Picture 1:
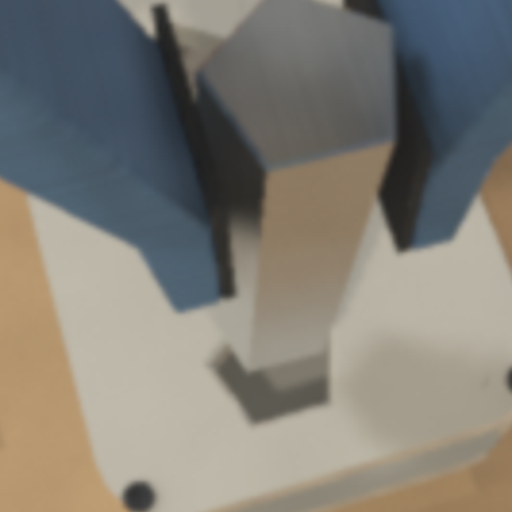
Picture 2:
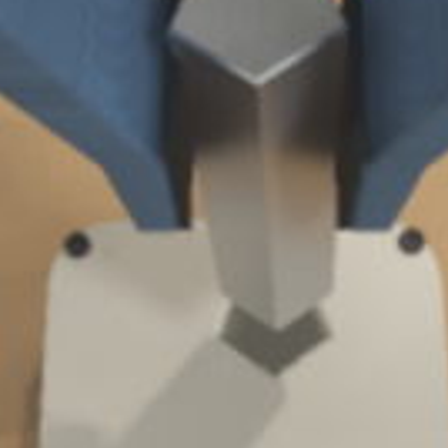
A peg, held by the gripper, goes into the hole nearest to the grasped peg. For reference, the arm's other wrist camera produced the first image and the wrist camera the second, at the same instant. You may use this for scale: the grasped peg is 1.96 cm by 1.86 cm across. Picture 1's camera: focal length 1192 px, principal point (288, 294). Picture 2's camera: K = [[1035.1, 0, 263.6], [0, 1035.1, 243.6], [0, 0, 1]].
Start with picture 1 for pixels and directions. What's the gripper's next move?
Tilt the peg's top 4 deg to the left and 3 deg away from the viewer, pivoting on its tip. Then push it straight in.
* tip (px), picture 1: (271, 312)
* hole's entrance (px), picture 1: (276, 362)
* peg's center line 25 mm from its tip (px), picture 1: (278, 259)
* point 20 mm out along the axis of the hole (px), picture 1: (272, 325)
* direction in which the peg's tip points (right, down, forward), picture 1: [-0.06, 0.30, 0.95]
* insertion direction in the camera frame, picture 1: [0.02, 0.35, 0.94]
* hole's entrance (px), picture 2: (272, 318)
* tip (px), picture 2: (276, 277)
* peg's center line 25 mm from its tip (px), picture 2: (272, 214)
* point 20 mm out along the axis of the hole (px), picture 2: (275, 287)
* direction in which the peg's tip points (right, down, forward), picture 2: [0.04, 0.42, 0.91]
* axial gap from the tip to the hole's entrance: 25.7 mm
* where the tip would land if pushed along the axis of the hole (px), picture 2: (272, 319)
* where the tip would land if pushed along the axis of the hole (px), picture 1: (276, 361)
